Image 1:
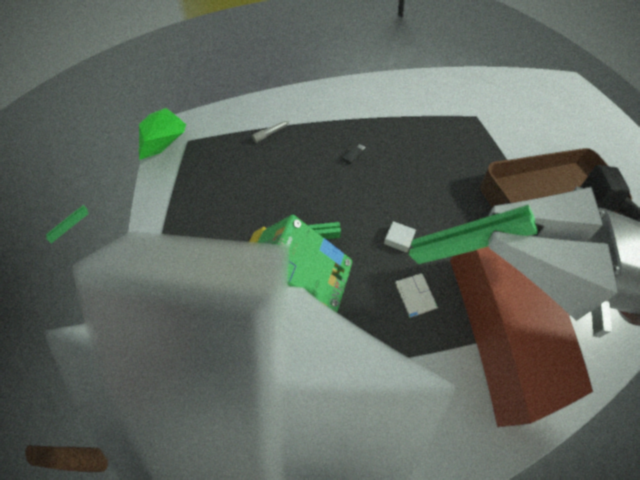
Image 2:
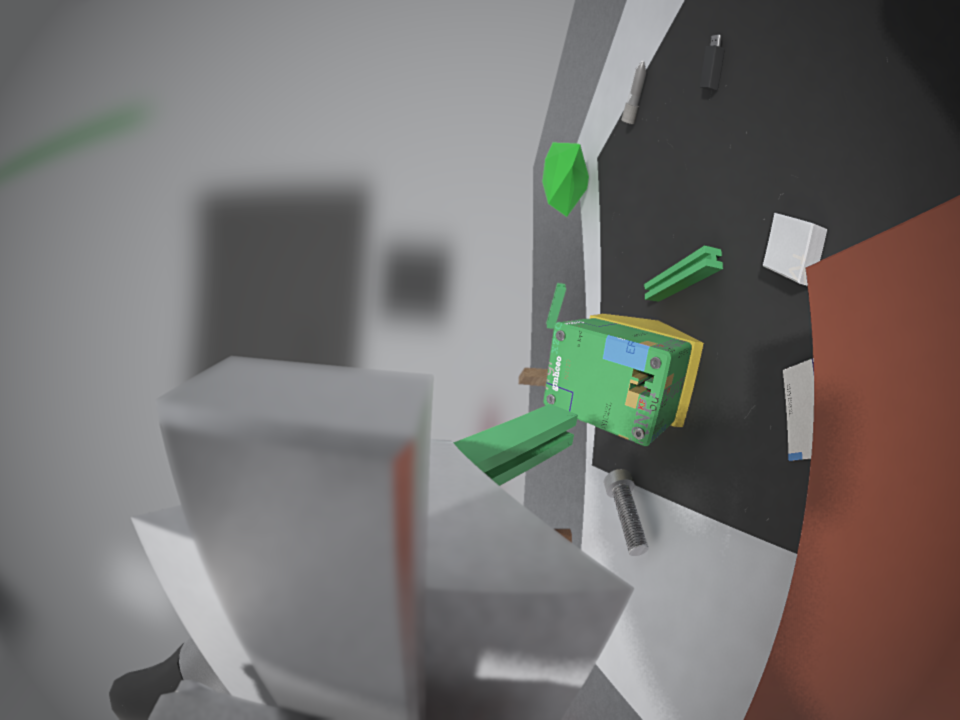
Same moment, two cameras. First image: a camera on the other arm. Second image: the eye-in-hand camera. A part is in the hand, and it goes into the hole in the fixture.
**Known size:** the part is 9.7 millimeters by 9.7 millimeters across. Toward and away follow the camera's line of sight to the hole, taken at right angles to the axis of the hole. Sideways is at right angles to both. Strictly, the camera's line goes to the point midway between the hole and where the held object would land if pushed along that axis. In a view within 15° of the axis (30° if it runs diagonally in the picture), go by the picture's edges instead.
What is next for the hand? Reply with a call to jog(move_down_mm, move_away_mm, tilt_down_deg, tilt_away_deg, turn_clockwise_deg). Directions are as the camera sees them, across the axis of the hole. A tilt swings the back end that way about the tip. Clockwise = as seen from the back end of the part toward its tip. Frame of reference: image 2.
jog(-0.1, -0.1, 0, 0, 0)
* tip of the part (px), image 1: (415, 252)
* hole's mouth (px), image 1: (338, 271)
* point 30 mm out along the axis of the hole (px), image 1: (371, 263)
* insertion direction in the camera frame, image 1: [-0.64, 0.25, 0.72]
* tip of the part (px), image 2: (561, 424)
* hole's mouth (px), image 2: (641, 382)
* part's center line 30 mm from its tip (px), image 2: (492, 457)
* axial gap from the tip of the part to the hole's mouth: 63 mm
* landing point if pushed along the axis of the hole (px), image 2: (641, 383)
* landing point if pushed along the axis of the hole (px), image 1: (338, 271)
